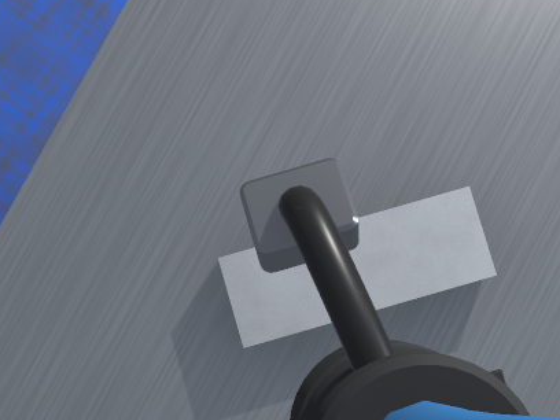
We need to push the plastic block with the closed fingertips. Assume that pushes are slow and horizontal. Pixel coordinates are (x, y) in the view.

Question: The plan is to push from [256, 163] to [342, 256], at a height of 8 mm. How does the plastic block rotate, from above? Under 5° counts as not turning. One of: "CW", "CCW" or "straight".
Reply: straight
